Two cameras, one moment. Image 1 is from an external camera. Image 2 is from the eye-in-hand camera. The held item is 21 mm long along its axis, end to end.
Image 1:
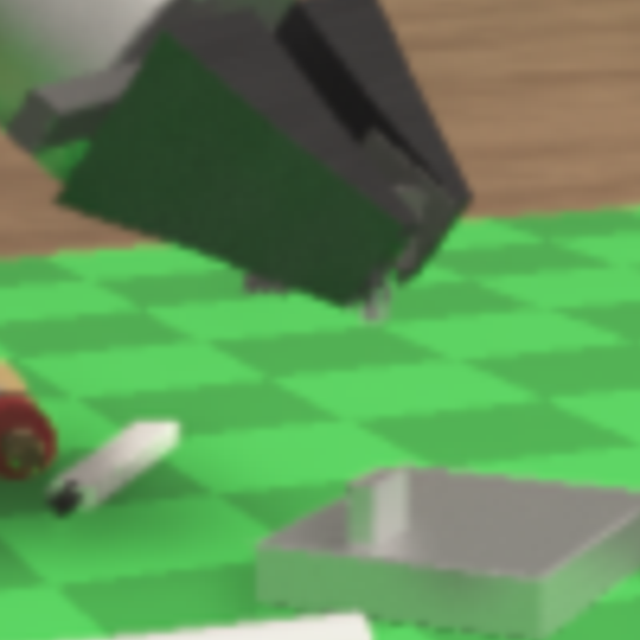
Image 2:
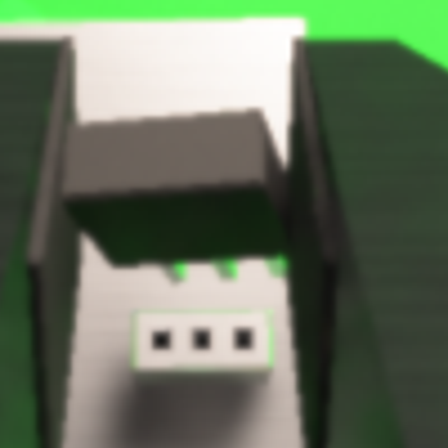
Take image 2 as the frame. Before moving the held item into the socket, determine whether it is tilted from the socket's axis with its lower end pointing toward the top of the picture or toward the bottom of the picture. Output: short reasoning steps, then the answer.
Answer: Lower end at (228, 272)
20 mm back along its center line: (164, 160)
If it were straight, that would be at (230, 206)
The difference has a component of 48.1 px toward the top of the picture
At about 18.52 px/mm, that's 48.1 / 18.52 = 2.6 mm
Its tail end leans asin(2.6 / 20) = 7° that way, so its lower end points toward the bottom of the picture
=> down

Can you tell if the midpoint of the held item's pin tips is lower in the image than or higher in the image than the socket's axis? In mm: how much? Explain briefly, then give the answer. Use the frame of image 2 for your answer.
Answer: Lower end at (228, 272), socket at (202, 339)
Gap along the axis ≈ 25.0 mm
Pushed straight in, it lands at (227, 325)
Its miss has a component of 14.0 px toward the top of the picture
Scale that way ≈ 12.76 px/mm
Offset = 14.0 / 12.76 = 1.1 mm
=> higher, 1.1 mm

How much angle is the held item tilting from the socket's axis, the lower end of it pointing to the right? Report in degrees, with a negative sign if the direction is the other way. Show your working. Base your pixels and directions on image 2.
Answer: Lower end at (228, 272)
20 mm back along its center line: (164, 160)
If it were straight, that would be at (230, 206)
The difference has a component of 65.6 px to the left
At about 18.09 px/mm, that's 65.6 / 18.09 = 3.6 mm
Its tail end leans asin(3.6 / 20) = 10° that way, so its lower end points to the right
=> 10

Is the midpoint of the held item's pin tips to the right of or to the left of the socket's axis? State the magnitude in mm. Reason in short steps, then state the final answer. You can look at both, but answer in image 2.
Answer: Lower end at (228, 272), socket at (202, 339)
Gap along the axis ≈ 25.0 mm
Pushed straight in, it lands at (227, 325)
Its miss has a component of 25.1 px to the right
Scale that way ≈ 11.76 px/mm
Offset = 25.1 / 11.76 = 2.1 mm
=> right, 2.1 mm

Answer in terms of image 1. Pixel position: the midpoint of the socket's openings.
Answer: (376, 474)

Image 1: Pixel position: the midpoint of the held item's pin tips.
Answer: (374, 322)

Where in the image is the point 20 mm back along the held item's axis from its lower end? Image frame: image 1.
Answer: (397, 196)

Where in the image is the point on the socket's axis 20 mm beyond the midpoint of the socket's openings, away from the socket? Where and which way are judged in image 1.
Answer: (374, 350)

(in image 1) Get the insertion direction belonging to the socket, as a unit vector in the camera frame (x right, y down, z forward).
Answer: [0.03, 0.99, 0.13]

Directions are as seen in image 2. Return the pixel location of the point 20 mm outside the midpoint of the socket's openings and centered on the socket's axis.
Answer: (198, 301)

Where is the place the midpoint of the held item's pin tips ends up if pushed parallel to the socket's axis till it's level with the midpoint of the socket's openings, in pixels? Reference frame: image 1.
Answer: (377, 478)

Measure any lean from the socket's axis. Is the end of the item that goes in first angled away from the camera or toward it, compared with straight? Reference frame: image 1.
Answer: toward
